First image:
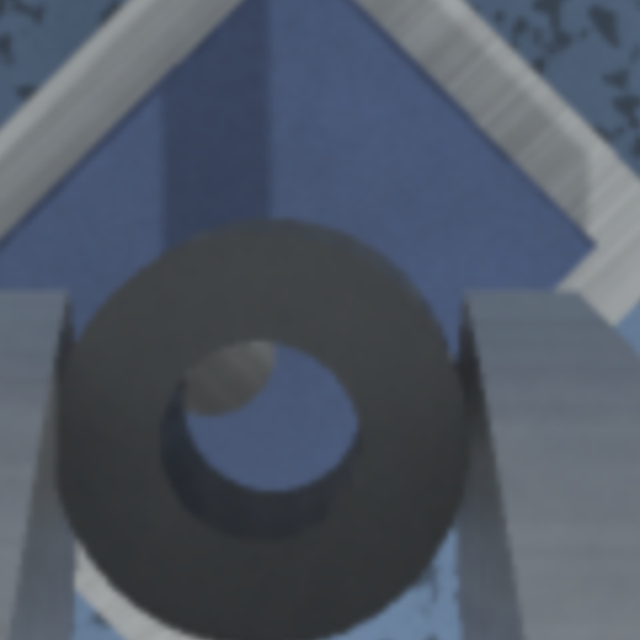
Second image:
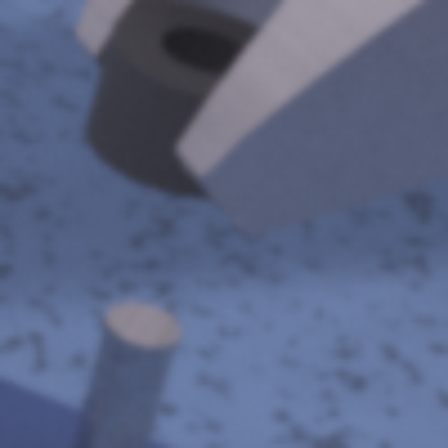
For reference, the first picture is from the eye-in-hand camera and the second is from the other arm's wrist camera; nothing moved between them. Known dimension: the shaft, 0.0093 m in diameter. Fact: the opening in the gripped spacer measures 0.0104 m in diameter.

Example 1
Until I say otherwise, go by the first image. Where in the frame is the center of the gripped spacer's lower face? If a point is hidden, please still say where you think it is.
[272, 402]
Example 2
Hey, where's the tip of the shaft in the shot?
[209, 349]
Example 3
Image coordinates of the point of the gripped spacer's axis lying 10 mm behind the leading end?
[262, 431]
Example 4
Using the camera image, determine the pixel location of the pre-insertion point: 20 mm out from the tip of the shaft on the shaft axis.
[199, 392]
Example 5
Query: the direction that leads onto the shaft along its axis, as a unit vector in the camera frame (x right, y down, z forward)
[0.00, -0.03, 1.00]
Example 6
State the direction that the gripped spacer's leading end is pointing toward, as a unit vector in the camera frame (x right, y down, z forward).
[0.05, -0.03, 1.00]
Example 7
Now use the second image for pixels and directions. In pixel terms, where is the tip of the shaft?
[144, 324]
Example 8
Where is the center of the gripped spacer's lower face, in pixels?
[174, 148]
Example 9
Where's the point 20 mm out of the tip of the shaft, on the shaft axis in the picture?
[183, 185]
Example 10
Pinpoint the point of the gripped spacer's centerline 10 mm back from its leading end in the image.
[197, 75]
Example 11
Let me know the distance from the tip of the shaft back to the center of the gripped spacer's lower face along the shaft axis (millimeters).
22 mm
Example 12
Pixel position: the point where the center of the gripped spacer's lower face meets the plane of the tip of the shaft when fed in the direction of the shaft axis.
[130, 304]
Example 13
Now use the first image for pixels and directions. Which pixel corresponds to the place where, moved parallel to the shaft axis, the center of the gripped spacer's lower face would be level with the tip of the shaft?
[271, 353]
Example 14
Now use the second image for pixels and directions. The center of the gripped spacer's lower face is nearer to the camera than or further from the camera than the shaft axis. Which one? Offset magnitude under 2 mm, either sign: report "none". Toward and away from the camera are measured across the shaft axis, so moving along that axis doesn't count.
Further
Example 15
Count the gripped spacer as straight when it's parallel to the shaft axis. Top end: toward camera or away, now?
toward
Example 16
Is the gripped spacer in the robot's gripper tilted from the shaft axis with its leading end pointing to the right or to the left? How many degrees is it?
Left, 2 degrees
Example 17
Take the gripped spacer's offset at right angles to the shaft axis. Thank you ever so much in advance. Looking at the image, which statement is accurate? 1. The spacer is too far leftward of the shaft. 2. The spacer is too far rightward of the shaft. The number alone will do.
1
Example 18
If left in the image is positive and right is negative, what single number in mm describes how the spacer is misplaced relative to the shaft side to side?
+2 mm
